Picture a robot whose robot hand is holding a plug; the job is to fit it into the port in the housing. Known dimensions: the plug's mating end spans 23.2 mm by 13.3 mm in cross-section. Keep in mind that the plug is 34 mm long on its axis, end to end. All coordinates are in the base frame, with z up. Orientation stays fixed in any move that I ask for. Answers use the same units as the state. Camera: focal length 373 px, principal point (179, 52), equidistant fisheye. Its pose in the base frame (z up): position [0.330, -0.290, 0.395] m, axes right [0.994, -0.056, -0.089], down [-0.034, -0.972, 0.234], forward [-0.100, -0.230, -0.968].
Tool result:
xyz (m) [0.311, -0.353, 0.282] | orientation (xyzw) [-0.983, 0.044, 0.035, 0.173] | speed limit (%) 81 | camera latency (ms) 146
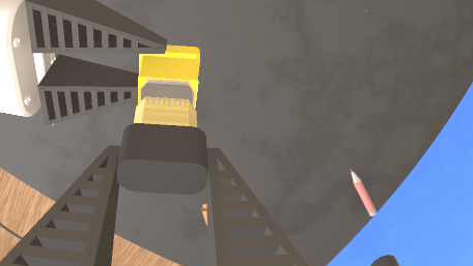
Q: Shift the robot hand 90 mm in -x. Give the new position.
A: [0.221, -0.353, 0.282]

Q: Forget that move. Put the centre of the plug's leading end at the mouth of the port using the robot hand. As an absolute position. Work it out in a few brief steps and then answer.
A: Now at [0.311, -0.353, 0.282]
Move by [-0.002, -0.001, -0.022]
x: 0.311 - 0.002 = 0.309
y: -0.353 - 0.001 = -0.354
z: 0.282 - 0.022 = 0.260
So: [0.309, -0.354, 0.260]
